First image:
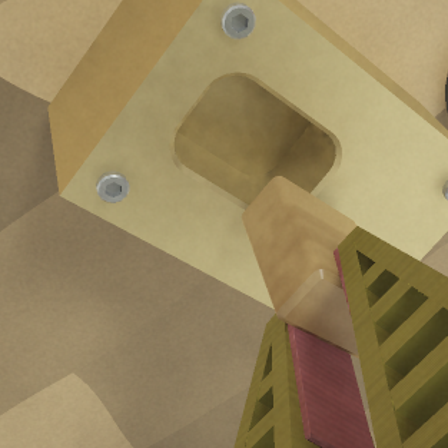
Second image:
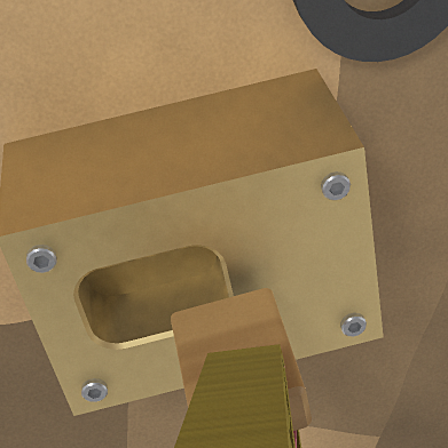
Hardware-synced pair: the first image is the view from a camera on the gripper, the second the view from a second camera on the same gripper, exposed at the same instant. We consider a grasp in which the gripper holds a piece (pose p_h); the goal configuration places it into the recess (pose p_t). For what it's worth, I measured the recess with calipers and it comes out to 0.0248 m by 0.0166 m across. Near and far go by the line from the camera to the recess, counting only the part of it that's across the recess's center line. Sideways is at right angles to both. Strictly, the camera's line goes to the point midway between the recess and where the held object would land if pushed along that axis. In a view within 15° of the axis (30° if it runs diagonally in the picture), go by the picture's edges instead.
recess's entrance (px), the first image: (259, 152)
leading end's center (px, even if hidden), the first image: (298, 218)
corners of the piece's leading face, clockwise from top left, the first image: (276, 177), (349, 222), (318, 256), (244, 214)
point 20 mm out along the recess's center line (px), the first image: (296, 218)
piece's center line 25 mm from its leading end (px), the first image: (344, 320)
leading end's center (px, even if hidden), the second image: (224, 316)
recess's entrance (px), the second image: (155, 298)
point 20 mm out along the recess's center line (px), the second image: (168, 375)
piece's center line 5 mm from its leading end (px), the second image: (229, 336)
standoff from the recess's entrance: 4 mm
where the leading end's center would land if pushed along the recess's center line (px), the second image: (221, 303)
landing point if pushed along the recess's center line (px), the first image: (291, 206)
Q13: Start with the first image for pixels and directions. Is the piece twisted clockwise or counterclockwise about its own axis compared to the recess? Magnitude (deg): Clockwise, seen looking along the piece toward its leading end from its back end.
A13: counterclockwise, 1 deg
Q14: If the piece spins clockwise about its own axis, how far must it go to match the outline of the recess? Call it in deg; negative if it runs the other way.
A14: +1
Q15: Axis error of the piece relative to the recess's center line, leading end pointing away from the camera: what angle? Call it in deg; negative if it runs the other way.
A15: -2
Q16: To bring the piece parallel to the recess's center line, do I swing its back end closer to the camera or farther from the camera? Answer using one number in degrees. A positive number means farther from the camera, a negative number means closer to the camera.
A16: -2
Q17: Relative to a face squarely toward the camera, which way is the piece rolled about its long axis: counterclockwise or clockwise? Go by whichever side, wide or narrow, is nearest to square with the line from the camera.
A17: counterclockwise
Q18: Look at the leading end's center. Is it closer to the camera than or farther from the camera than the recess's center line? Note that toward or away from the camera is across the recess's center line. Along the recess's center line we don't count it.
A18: farther
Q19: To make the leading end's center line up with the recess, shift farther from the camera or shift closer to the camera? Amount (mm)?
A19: closer, 12 mm
